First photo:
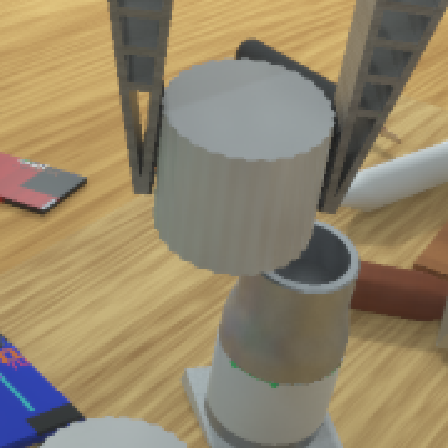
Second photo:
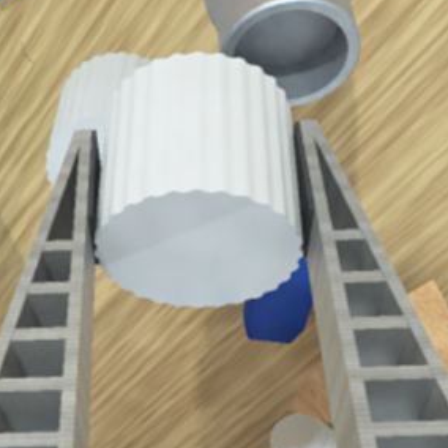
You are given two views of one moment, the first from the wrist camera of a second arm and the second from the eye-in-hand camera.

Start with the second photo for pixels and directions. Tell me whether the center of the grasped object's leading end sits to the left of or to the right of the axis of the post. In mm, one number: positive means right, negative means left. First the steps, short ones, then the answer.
Leading end at (198, 121), post at (290, 57)
Gap along the axis ≈ 9.3 mm
Pushed straight on, it lands at (195, 81)
Its miss has a component of 97.2 px left
Scale that way ≈ 6.28 px/mm
Offset = 97.2 / 6.28 = 15.5 mm
Answer: -15.5
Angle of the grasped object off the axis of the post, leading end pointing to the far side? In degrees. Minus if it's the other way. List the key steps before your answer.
If it were straight, the grasped object would be seen about 44° from end-on
It's seen about 47° from end-on
Its rear end leans 47 - 44 = 3° to the far side, so its leading end points to the near side
Answer: -3
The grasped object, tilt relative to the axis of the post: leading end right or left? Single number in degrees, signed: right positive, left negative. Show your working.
Leading end at (198, 121)
20 mm back along its center line: (197, 224)
If it were straight, that would be at (204, 220)
The difference has a component of 7.6 px left
At about 7.11 px/mm, that's 7.6 / 7.11 = 1.1 mm
Its rear end leans asin(1.1 / 20) = 3° that way, so its leading end points right
Answer: 3
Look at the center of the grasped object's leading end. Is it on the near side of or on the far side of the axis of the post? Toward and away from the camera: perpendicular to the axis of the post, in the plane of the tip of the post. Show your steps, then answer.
The second photo: leading end at (198, 121), post at (290, 57)
The first photo: leading end at (233, 219), post at (304, 251)
Let g be the gap along the axis, d the offset away from the second photo's camera, and s the offset to the right in the second photo
s ≈ -15.5 mm
In the second photo it looks 6.7 mm out along the axis: 0.65 g + 0.76 d + 0.07 s = 6.7
In the first photo it looks 2.5 mm out along the axis: 0.78 g - 0.59 d + 0.22 s = 2.5
Solving: g = 9.3 mm, d = 2.3 mm
Answer: Far side
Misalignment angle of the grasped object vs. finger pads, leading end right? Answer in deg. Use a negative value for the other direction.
3
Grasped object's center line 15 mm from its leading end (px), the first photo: (242, 154)
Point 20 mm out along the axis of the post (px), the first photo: (325, 167)
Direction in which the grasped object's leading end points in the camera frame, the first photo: [-0.09, 0.70, 0.71]
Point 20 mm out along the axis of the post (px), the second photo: (306, 147)
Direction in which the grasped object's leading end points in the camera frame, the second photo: [0.04, -0.80, 0.60]
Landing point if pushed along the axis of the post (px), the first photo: (225, 258)
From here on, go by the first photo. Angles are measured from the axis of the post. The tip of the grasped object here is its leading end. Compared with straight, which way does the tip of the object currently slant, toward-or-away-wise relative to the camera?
Away from the camera
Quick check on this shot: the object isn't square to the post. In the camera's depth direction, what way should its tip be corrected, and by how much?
Toward the camera, 3°
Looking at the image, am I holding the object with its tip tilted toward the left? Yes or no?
No
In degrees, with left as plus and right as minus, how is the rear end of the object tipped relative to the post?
+2°
